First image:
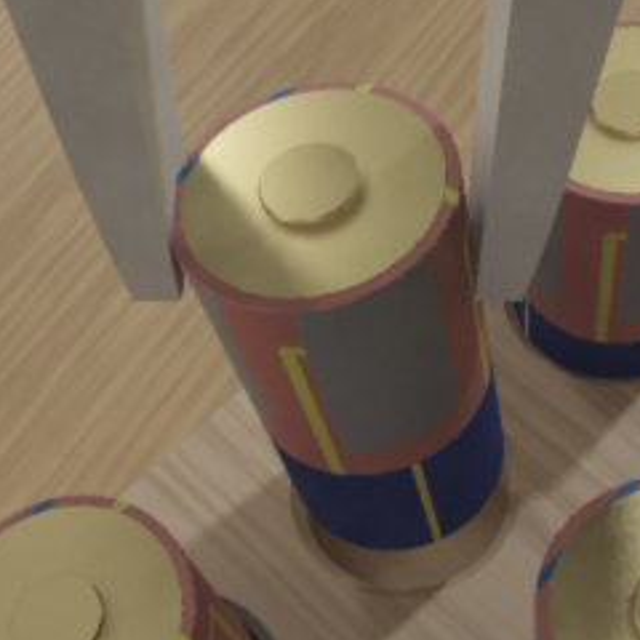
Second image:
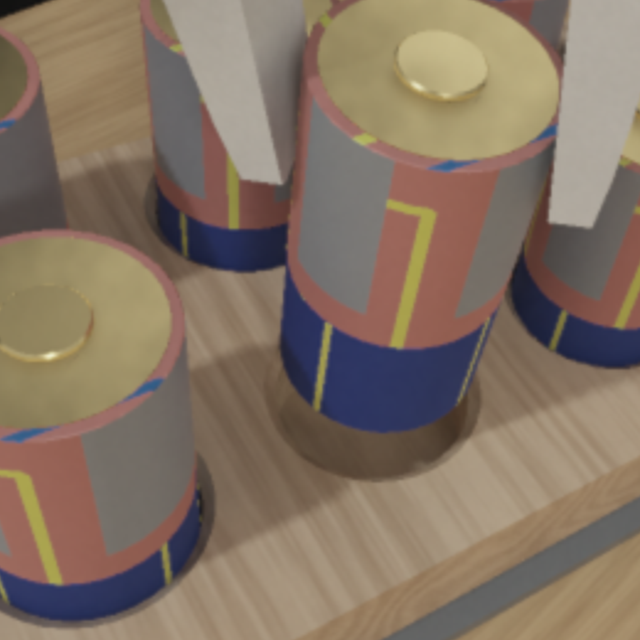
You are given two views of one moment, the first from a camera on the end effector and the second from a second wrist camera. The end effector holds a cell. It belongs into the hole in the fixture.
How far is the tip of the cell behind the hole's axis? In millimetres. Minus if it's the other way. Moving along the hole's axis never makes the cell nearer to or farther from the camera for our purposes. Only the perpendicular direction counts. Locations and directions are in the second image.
-0.1

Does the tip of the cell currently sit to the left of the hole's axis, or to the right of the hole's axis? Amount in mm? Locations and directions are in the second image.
left, 0.2 mm

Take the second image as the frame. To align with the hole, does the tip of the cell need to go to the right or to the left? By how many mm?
right, 0.2 mm

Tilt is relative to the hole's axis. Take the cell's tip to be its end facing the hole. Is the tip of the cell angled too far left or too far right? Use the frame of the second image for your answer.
Too far left

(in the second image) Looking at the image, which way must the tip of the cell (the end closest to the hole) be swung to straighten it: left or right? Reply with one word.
right

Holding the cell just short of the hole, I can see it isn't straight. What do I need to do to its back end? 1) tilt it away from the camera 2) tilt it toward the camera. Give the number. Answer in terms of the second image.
1

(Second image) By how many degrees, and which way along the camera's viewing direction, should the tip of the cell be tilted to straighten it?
4° toward the camera

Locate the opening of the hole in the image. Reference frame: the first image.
(404, 485)

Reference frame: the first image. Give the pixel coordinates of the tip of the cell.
(397, 454)

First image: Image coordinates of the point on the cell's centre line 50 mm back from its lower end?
(331, 251)

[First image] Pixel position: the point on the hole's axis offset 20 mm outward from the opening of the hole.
(390, 431)

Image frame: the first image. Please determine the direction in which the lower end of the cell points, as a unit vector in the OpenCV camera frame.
[0.18, 0.50, 0.85]

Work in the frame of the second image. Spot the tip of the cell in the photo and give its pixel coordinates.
(379, 347)

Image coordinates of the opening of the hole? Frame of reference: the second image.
(374, 387)

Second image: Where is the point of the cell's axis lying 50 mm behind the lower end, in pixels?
(426, 134)

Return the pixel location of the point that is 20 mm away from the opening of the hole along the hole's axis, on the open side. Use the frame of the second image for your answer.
(385, 315)

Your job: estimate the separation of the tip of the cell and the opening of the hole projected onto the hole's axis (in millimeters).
11.7 mm

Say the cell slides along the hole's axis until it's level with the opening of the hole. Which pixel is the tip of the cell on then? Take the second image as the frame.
(373, 388)

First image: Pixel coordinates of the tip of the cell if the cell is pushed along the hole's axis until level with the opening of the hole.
(405, 484)

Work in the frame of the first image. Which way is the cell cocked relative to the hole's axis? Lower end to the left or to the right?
right
